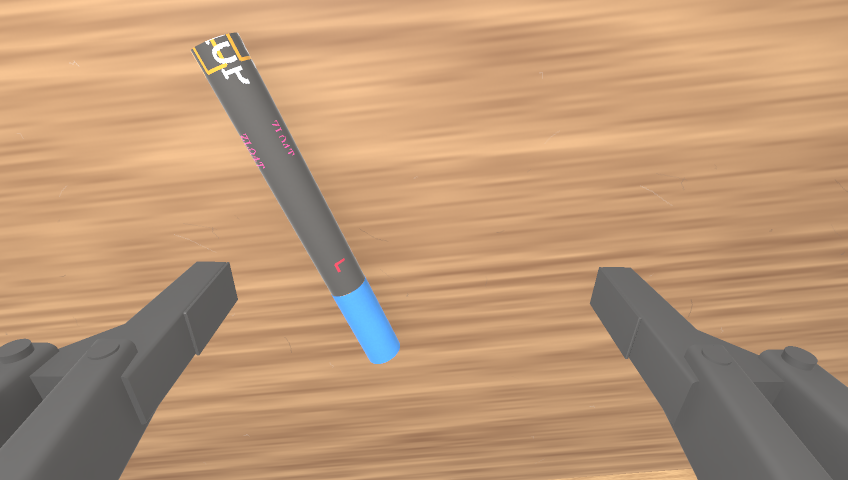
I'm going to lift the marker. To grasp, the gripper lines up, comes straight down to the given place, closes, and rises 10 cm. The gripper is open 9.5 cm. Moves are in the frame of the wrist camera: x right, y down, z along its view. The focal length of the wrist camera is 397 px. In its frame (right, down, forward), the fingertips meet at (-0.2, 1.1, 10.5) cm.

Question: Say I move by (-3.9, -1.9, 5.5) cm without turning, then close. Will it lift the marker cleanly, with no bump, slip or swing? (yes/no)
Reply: yes

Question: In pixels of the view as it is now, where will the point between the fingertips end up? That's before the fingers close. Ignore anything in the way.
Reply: (322, 220)

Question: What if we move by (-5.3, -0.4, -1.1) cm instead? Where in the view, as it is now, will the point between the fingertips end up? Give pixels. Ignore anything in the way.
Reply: (189, 273)

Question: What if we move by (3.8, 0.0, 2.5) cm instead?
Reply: (533, 275)

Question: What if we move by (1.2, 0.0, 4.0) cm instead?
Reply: (450, 271)

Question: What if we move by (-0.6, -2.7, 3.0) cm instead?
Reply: (399, 195)
